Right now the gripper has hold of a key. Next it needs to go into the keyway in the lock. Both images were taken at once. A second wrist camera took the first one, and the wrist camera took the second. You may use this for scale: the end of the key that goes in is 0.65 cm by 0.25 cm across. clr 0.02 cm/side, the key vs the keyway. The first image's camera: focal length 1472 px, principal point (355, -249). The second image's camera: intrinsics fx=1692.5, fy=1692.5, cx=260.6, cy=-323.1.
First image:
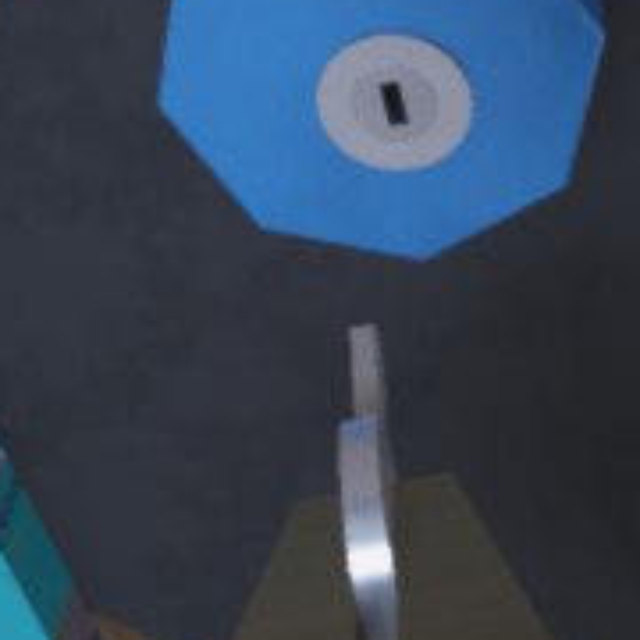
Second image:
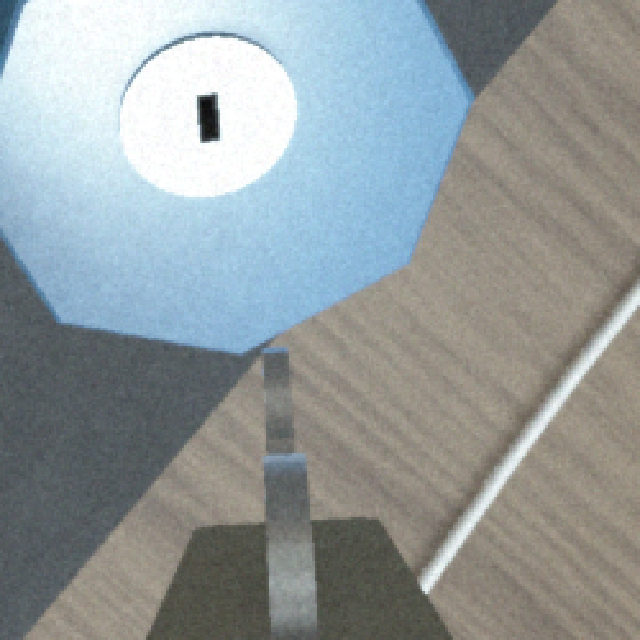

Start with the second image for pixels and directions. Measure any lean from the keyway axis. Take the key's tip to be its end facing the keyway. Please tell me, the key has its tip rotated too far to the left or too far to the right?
Too far to the right.
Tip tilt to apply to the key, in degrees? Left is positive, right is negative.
+7.9°
